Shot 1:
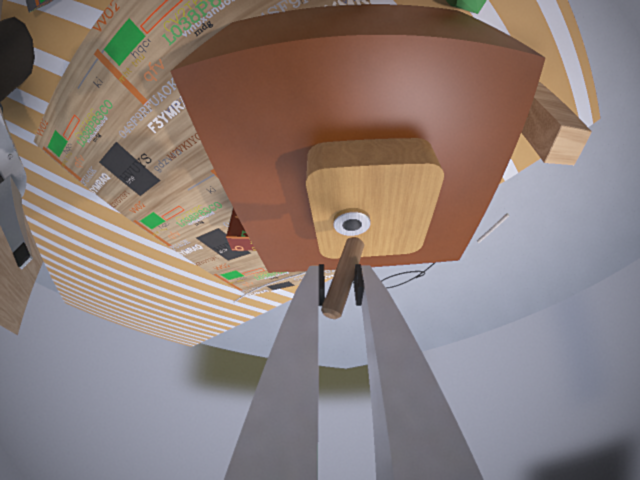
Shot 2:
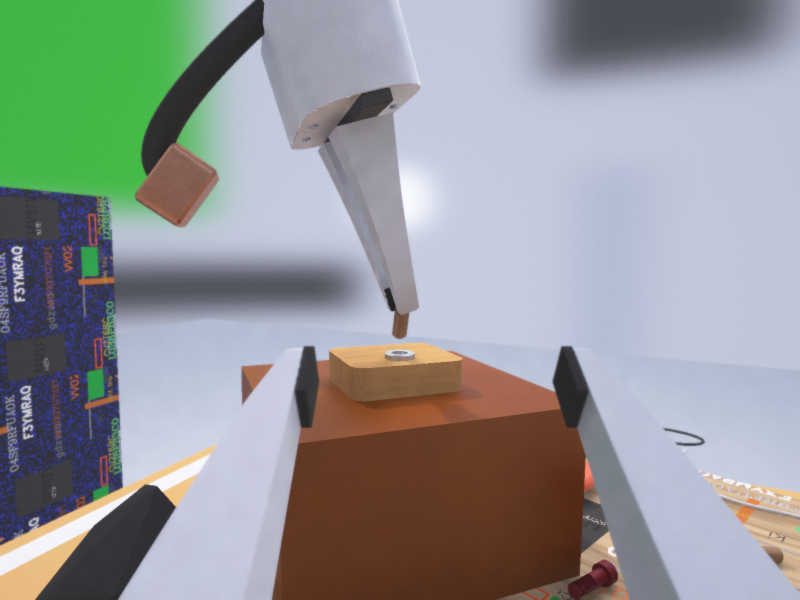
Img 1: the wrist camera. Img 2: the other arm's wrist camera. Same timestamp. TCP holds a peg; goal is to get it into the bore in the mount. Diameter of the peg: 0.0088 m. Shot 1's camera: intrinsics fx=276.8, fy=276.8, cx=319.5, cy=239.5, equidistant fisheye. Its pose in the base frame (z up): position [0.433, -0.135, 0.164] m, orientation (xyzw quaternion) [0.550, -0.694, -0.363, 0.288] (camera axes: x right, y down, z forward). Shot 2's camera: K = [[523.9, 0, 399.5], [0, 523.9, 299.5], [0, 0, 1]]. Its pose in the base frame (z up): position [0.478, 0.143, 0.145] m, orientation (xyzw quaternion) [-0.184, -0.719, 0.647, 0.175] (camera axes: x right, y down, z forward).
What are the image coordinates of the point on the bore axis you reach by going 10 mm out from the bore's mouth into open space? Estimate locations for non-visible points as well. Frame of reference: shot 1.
[353, 242]
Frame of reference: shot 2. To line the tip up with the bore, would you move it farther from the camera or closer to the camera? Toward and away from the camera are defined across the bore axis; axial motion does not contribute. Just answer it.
Closer
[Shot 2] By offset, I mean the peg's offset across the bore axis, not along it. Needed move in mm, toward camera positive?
1 mm
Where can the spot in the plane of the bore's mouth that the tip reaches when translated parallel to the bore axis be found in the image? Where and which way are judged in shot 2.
[398, 352]
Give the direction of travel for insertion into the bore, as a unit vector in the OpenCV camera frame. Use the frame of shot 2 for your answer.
[-0.01, 0.99, 0.10]
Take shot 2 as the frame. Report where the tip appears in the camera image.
[399, 336]
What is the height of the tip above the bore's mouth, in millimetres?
10
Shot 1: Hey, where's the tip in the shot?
[356, 241]
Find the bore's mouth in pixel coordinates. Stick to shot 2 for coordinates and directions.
[399, 352]
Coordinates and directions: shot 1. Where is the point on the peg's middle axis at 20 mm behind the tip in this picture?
[343, 277]
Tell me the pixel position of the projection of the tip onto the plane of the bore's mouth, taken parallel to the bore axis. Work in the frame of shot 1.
[354, 224]
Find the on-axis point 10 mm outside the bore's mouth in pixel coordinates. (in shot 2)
[400, 336]
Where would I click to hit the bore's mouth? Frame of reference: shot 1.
[352, 225]
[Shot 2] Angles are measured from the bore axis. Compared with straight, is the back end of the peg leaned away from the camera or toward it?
Toward the camera
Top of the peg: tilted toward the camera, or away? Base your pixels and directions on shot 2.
Toward
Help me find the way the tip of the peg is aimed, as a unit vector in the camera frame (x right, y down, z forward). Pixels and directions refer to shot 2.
[-0.11, 0.90, 0.41]
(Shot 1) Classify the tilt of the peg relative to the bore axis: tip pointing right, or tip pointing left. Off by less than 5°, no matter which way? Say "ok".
Right
